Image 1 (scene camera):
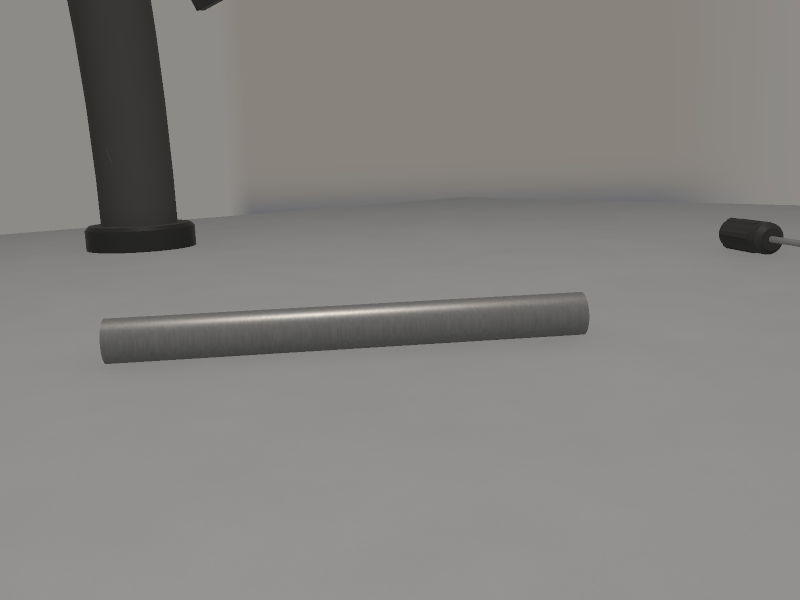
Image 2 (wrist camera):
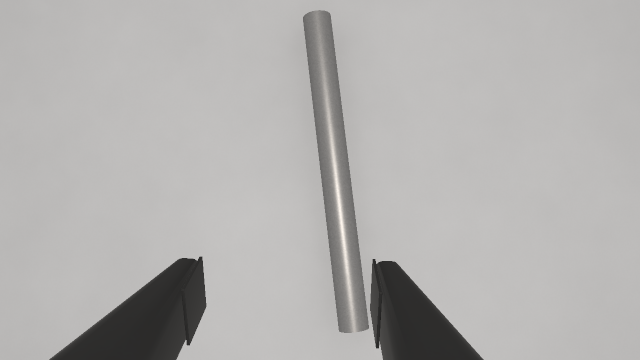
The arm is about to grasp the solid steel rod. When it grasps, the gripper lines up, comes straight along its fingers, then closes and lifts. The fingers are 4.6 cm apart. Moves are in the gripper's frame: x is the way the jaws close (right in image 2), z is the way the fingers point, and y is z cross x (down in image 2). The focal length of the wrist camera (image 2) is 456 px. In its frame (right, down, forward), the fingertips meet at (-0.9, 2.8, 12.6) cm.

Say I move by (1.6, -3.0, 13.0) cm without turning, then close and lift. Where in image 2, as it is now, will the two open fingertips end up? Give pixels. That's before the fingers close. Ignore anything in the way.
(293, 101) and (381, 102)

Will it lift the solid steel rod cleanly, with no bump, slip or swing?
No

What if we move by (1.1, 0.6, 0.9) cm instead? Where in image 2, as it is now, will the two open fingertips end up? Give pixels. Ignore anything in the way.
(249, 283) and (403, 286)

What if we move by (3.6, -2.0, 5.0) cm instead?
(334, 162) and (460, 163)

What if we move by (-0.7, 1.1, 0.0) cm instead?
(183, 316) and (345, 318)

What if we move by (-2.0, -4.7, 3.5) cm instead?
(159, 93) and (304, 94)
